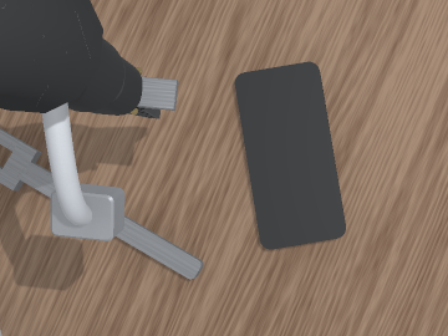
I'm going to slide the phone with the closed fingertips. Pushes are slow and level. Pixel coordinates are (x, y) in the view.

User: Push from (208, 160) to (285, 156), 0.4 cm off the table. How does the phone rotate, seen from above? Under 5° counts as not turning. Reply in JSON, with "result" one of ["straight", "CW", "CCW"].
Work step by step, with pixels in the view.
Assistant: In the view, it goes mostly right.
The center of mass is at (290, 155).
The push's line passes through the center of mass.
Pushing right, through the center of mass, slides it with almost no turn.
Answer: {"result": "straight"}
